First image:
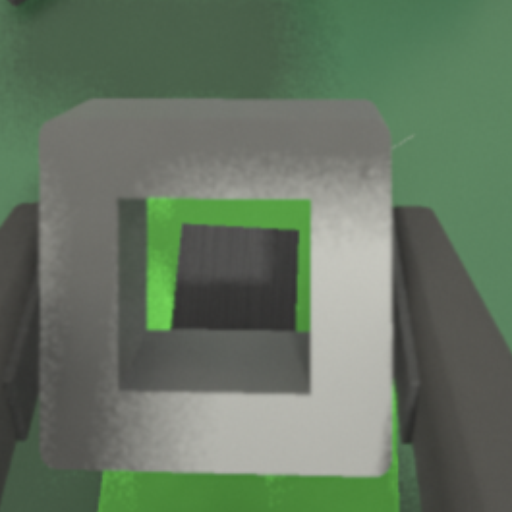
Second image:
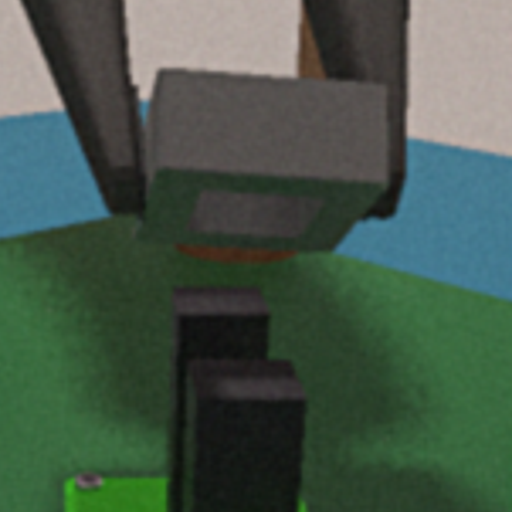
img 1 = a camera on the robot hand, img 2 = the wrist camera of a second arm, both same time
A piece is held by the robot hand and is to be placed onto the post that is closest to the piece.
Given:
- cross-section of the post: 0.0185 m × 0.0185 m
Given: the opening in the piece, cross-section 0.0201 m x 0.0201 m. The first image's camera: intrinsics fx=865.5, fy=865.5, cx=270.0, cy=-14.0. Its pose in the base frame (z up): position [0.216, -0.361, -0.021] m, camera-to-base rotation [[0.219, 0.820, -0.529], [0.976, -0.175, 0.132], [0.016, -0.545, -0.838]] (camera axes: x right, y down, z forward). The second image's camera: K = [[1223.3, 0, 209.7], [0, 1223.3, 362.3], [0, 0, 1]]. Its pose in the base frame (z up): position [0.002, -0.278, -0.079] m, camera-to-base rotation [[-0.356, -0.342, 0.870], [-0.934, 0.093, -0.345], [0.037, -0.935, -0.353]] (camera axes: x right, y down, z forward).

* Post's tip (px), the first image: (236, 286)
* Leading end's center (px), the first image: (228, 248)
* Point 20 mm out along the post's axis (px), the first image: (233, 248)
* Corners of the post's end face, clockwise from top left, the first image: (181, 223), (299, 229), (295, 355), (168, 348)
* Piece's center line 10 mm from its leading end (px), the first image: (220, 275)
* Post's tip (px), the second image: (245, 377)
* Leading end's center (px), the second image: (253, 215)
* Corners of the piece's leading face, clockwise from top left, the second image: (155, 167), (391, 183), (332, 254), (133, 242)
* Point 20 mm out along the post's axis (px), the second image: (250, 266)
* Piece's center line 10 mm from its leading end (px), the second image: (253, 159)
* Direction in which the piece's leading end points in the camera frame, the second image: [-0.01, 0.98, -0.22]
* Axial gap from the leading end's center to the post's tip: 28.2 mm
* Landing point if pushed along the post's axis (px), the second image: (245, 372)
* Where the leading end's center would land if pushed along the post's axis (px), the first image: (233, 302)
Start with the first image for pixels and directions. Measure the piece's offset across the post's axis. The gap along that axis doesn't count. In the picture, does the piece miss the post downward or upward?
It misses downward in the picture.
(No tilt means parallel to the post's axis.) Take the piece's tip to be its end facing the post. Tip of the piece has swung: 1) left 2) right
2
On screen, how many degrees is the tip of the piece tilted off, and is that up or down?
32.9°, up
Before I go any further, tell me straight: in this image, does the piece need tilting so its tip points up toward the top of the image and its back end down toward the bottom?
No
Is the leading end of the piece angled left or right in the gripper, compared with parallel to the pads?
Right
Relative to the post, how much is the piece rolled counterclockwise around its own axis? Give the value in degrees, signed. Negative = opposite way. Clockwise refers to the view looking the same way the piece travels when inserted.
2.6
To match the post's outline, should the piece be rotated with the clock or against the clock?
with
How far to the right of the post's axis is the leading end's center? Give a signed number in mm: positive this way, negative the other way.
-0.4
